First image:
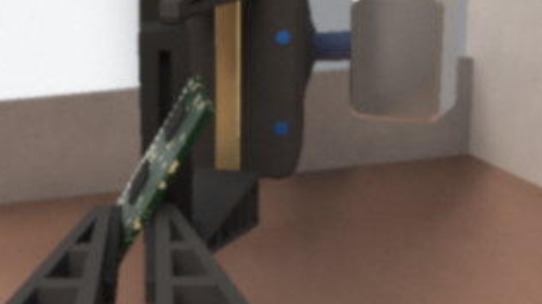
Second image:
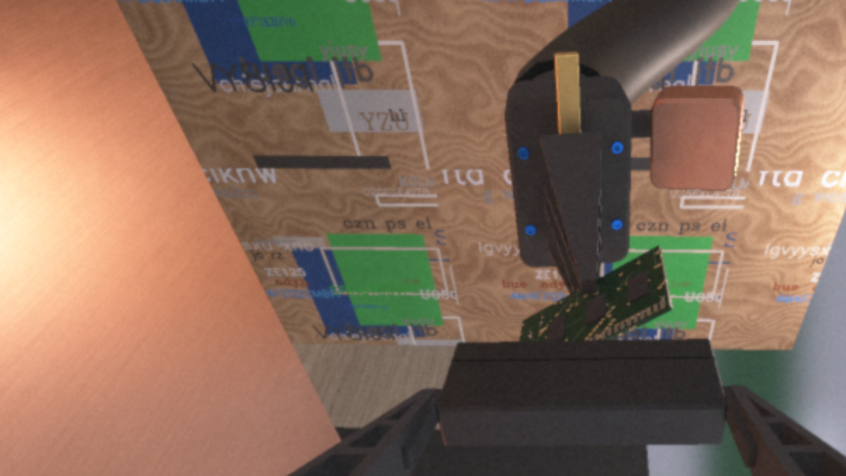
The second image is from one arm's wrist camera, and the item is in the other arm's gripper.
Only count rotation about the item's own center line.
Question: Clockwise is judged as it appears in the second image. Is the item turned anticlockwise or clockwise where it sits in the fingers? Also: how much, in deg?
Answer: 31° anticlockwise
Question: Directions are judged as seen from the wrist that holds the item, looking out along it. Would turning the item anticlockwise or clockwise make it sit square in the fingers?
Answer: anticlockwise
